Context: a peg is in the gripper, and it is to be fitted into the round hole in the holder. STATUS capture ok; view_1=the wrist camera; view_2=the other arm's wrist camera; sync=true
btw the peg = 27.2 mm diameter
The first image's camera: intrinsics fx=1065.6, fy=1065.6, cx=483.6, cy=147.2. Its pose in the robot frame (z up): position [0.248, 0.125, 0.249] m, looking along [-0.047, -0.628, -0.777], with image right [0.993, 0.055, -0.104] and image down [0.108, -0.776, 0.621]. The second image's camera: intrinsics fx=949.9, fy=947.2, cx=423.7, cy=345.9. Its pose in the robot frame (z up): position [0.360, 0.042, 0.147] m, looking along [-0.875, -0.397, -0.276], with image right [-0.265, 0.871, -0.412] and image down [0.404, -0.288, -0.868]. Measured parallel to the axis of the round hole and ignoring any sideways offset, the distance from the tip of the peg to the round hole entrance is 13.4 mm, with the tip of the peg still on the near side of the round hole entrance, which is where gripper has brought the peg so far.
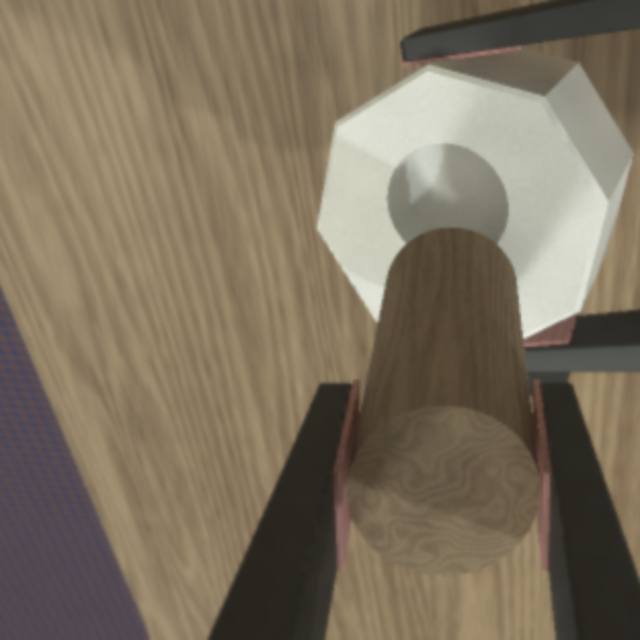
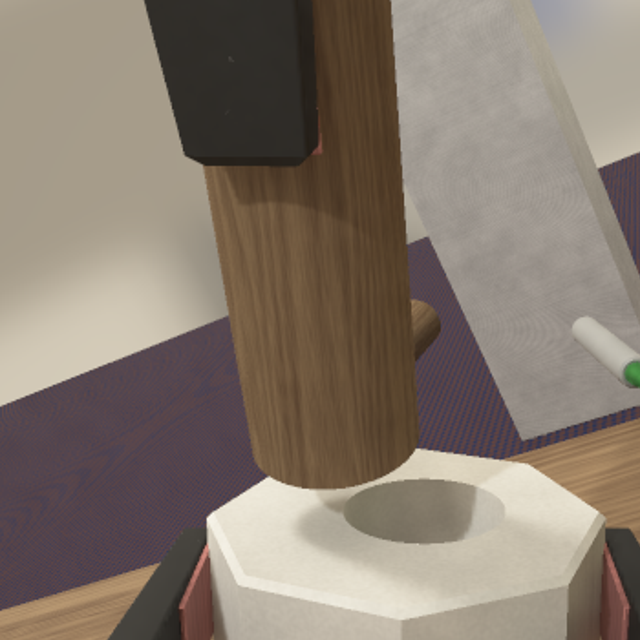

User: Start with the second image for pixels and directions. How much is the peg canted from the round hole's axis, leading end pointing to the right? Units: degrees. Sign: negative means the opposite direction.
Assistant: +4
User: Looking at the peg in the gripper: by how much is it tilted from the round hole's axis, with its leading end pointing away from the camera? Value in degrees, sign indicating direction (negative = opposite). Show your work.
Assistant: If it were straight, the peg would be seen about 71° from end-on
It's seen about 56° from end-on
Its tail end leans 71 - 56 = 15° nearer to the camera, so its leading end points further from the camera
Final answer: +15
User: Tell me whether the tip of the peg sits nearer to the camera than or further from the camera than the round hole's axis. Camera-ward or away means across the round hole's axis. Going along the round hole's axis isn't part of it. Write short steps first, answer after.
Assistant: The second image: leading end at (336, 438), round hole at (424, 508)
The first image: leading end at (451, 289), round hole at (446, 204)
Let g be the gap along the axis, d the offset away from the second image's camera, and s the offset to the right in the second image
s ≈ -14.4 mm
In the second image it looks 11.4 mm out along the axis: 0.92 g + 0.39 d + 0.02 s = 11.4
In the first image it looks 12.8 mm across the axis (right is positive): -0.57 d - 0.82 s = 12.8
Solving: g = 13.4 mm, d = -1.7 mm
Final answer: nearer
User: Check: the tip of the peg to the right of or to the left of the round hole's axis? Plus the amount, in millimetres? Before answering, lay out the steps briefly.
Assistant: Leading end at (336, 438), round hole at (424, 508)
Gap along the axis ≈ 13.4 mm
Pushed straight in, it lands at (338, 514)
Its miss has a component of 86.4 px to the left
Scale that way ≈ 5.98 px/mm
Offset = 86.4 / 5.98 = 14.4 mm
Final answer: left, 14.4 mm
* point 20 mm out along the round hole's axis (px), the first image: (417, 235)
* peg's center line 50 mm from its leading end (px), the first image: (446, 412)
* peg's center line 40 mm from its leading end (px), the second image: (308, 206)
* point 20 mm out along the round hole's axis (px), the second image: (424, 395)
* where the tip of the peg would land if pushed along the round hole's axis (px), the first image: (469, 266)
